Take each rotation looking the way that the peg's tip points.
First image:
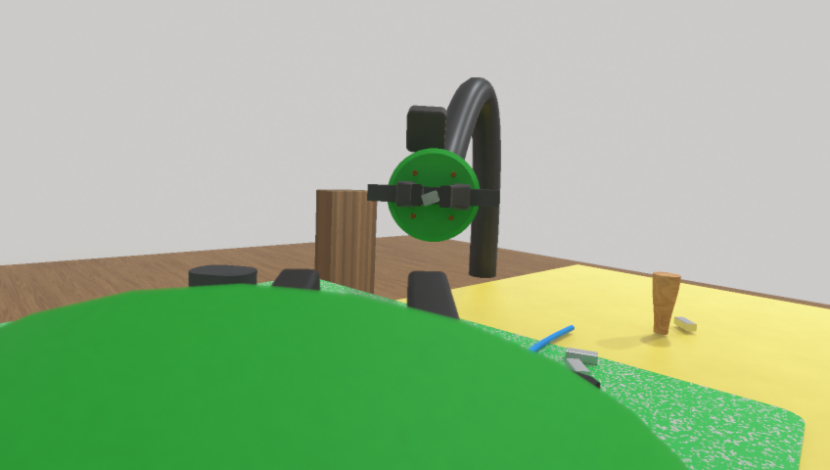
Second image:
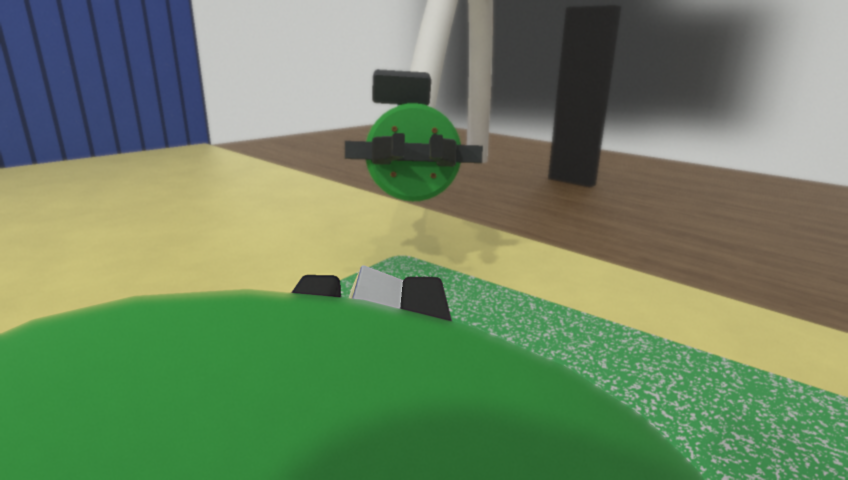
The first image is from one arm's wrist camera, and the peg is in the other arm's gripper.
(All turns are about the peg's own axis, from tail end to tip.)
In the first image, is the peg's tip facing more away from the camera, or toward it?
toward
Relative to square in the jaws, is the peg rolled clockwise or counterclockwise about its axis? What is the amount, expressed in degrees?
clockwise, 22 degrees
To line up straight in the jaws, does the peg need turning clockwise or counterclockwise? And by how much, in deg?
counterclockwise, 22 degrees
